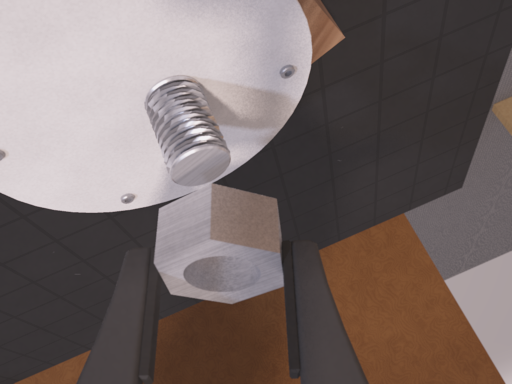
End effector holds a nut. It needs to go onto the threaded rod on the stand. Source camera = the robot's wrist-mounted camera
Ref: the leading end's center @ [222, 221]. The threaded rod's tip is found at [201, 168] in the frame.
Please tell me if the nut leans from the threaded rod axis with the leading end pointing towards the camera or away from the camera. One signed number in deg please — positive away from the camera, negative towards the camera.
8

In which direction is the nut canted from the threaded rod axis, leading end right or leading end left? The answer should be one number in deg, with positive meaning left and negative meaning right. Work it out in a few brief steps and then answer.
Leading end at [222, 221]
10 mm back along its center line: [222, 260]
If it were straight, that would be at [237, 259]
The difference has a component of 14.7 px left
At about 4.63 px/mm, that's 14.7 / 4.63 = 3.2 mm
Its tail end leans asin(3.2 / 10) = 19° that way, so its leading end points right
=> -19
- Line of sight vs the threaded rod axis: 57°
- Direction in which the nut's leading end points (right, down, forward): [-0.03, -0.81, 0.59]
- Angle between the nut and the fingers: 0°
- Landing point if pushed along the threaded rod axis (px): [201, 168]
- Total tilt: 20°
